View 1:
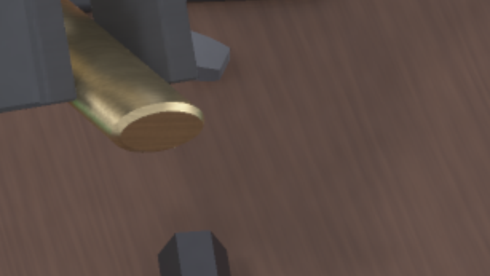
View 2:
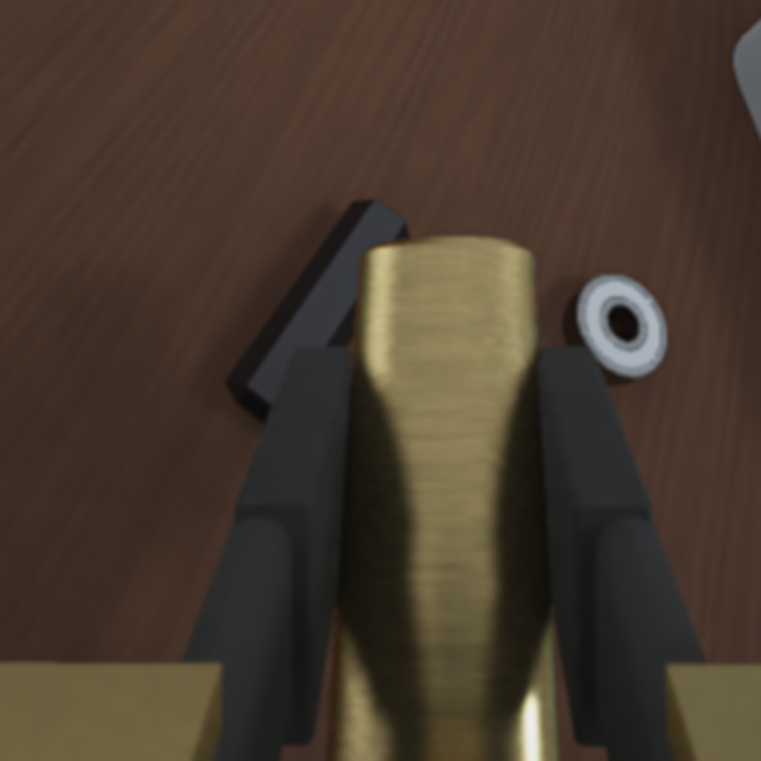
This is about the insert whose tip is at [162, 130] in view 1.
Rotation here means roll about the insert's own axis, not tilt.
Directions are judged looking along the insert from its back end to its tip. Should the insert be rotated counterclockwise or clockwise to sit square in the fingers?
Clockwise
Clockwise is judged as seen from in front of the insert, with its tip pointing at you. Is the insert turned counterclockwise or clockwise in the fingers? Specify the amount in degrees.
6° clockwise
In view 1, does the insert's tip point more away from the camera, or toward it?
Toward
